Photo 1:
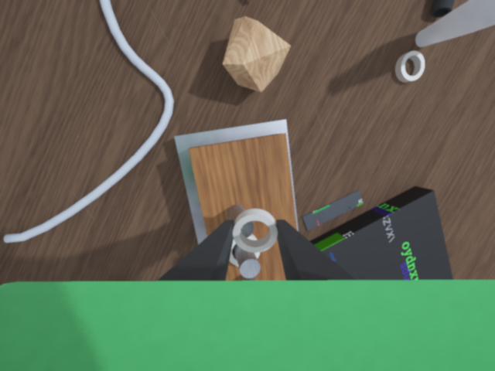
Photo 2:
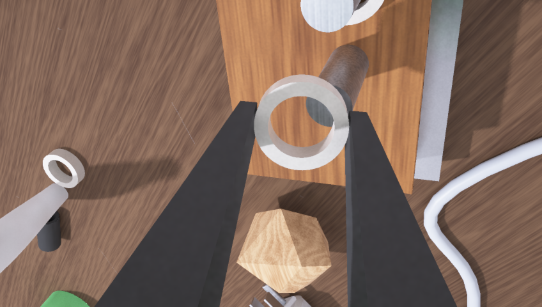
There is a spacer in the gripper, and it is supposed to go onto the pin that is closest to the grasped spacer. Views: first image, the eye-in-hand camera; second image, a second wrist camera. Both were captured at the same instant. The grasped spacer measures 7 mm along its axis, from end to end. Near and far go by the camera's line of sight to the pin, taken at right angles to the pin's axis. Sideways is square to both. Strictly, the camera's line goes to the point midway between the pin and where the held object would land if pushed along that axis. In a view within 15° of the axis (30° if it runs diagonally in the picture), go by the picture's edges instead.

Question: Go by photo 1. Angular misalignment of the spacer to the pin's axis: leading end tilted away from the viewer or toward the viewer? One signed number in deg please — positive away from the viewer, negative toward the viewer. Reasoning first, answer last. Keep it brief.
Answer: Leading end at [255, 227]
10 mm back along its center line: [255, 237]
If it were straight, that would be at [259, 234]
The difference has a component of 1.1 px away from the viewer
At about 1.64 px/mm, that's 1.1 / 1.64 = 0.7 mm
Its rear end leans asin(0.7 / 10) = 4° that way, so its leading end points toward the viewer
Answer: -4
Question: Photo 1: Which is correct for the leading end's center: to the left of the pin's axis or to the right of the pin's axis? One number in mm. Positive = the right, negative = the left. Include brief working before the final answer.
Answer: Leading end at [255, 227], pin at [243, 228]
Gap along the axis ≈ 5.5 mm
Pushed straight on, it lands at [253, 224]
Its miss has a component of 10.8 px to the right
Scale that way ≈ 1.63 px/mm
Offset = 10.8 / 1.63 = 6.6 mm
Answer: 6.6
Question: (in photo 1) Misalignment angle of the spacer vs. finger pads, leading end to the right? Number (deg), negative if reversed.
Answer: 0
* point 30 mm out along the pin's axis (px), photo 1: [253, 251]
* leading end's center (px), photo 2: [301, 118]
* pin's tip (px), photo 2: [328, 106]
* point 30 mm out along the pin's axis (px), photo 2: [301, 165]
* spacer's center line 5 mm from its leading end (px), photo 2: [301, 124]
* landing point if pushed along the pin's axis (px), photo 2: [306, 109]
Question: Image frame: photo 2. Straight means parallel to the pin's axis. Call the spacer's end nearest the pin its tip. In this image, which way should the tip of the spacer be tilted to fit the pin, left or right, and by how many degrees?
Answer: Right, 9 degrees
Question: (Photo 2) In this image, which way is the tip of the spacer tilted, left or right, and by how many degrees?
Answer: Left, 9 degrees
